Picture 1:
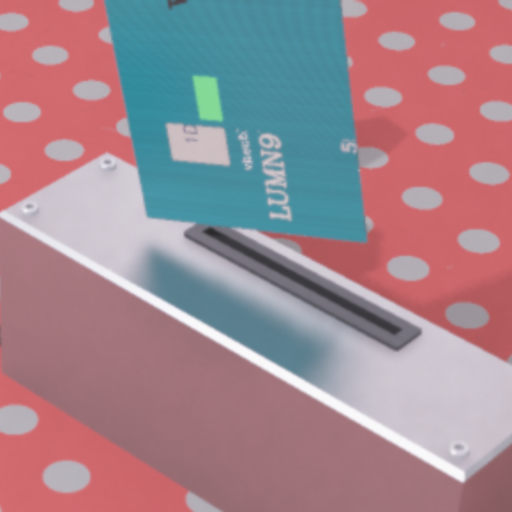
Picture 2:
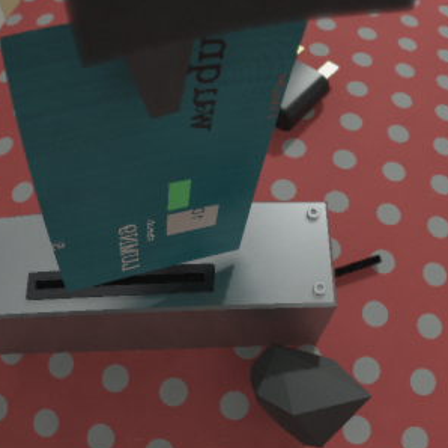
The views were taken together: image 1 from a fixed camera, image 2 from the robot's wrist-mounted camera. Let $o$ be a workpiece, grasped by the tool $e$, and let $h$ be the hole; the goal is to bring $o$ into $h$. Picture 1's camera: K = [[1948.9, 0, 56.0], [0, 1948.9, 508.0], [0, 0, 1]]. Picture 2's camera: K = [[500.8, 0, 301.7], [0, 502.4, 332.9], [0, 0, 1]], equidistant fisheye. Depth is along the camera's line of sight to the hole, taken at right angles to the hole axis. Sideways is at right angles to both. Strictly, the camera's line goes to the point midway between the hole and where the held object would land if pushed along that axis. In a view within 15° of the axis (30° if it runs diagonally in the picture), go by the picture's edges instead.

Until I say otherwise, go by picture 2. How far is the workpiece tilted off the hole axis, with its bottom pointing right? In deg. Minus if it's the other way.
-11

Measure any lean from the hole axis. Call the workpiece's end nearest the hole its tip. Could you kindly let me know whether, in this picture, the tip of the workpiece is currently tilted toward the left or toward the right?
The tip is tilted toward the left.

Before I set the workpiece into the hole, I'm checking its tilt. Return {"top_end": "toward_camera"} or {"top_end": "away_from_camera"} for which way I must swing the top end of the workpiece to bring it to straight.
{"top_end": "toward_camera"}

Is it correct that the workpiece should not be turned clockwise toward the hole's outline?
No

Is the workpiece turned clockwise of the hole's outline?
No.

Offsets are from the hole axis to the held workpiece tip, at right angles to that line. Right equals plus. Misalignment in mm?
12.1 mm

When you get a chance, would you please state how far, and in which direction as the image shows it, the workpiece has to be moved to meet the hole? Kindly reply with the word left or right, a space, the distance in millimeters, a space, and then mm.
left 12.1 mm
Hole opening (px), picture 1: [299, 279]
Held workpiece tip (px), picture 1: [254, 229]
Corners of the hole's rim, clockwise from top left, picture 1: [201, 231], [209, 226], [403, 329], [394, 335]
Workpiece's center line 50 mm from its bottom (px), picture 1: [223, 32]
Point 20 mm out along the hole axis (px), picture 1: [306, 204]
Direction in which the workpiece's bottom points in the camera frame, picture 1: [0.19, 0.73, 0.65]
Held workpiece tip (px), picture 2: [154, 268]
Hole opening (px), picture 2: [116, 280]
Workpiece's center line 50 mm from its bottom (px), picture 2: [155, 153]
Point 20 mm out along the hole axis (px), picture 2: [100, 254]
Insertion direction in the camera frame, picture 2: [-0.11, 0.27, 0.96]
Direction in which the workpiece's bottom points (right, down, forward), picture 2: [-0.25, 0.38, 0.89]
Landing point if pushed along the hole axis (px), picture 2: [158, 277]
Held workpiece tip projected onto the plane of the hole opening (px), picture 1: [252, 255]

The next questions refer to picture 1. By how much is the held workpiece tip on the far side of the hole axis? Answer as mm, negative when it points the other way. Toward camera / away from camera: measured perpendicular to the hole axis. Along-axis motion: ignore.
7.8

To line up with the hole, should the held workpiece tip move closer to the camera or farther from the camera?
Closer
